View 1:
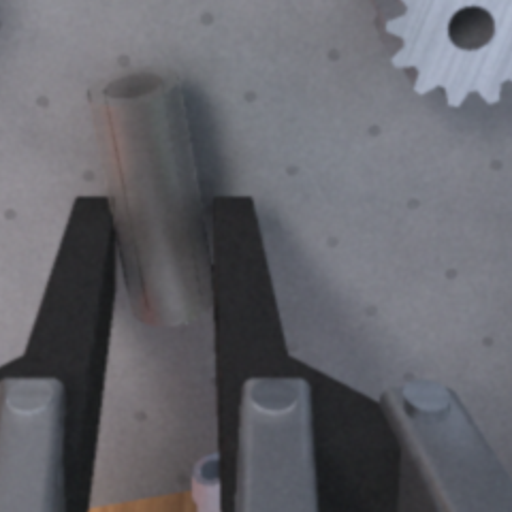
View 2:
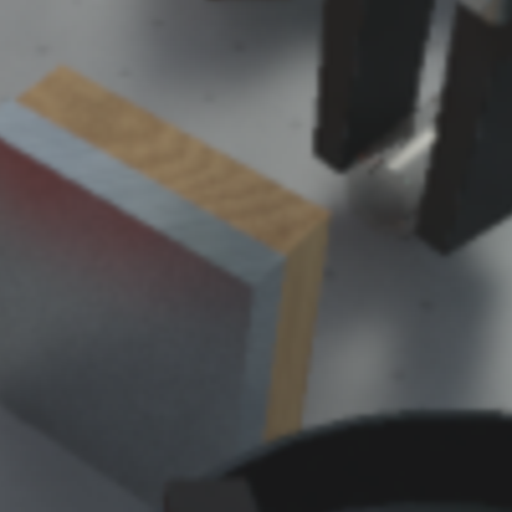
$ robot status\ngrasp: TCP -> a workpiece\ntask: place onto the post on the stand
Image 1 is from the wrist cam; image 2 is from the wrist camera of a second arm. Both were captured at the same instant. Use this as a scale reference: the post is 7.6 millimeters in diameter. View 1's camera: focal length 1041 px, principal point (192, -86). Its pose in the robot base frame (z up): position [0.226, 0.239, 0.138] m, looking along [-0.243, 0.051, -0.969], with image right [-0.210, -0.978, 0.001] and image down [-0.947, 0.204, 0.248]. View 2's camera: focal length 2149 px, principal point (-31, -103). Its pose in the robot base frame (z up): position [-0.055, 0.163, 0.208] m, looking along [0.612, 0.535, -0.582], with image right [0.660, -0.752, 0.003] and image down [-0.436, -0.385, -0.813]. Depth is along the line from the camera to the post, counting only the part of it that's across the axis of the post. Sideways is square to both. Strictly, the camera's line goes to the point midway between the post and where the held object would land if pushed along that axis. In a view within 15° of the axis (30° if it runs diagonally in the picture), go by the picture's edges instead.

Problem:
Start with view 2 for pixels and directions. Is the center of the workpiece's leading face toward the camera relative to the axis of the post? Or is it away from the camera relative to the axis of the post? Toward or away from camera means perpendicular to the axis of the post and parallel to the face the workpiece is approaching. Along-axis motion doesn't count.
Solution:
Away

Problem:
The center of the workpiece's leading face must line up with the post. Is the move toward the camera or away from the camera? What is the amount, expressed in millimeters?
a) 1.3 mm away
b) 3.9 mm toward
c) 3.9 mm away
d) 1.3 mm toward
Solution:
b

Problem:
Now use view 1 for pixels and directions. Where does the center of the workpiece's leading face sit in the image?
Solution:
(173, 299)

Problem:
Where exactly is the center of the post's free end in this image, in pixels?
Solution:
(212, 469)

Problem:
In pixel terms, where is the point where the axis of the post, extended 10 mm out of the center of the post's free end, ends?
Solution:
(198, 411)

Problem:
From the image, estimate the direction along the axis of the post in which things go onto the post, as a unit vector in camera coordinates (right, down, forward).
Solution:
[0.21, 0.95, 0.24]

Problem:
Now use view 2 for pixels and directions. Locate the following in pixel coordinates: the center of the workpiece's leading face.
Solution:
(381, 200)

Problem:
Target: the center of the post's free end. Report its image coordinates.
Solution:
(275, 283)

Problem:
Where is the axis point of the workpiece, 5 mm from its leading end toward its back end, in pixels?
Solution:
(403, 182)

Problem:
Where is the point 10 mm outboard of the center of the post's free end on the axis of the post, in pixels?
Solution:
(320, 240)

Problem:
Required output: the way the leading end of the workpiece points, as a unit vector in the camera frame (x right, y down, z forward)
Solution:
[-0.70, 0.41, -0.58]

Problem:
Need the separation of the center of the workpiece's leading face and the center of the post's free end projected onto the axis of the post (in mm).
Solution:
25.6 mm

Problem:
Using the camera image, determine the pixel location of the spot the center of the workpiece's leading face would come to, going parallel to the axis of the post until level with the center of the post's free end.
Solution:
(271, 306)

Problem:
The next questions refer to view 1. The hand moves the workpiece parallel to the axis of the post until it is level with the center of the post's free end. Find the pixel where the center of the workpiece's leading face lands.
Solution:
(210, 447)
